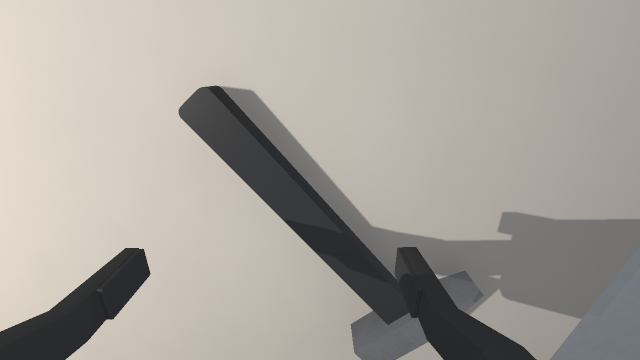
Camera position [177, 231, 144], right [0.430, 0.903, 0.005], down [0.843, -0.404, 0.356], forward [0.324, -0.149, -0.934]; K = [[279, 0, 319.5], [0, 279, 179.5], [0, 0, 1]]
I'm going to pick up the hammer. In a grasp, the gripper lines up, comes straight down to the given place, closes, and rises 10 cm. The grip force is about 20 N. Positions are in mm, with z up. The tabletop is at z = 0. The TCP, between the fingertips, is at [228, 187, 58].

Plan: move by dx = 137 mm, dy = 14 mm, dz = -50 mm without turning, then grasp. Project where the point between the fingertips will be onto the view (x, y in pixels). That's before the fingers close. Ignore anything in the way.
[397, 356]

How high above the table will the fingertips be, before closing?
8 mm

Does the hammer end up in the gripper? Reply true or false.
false
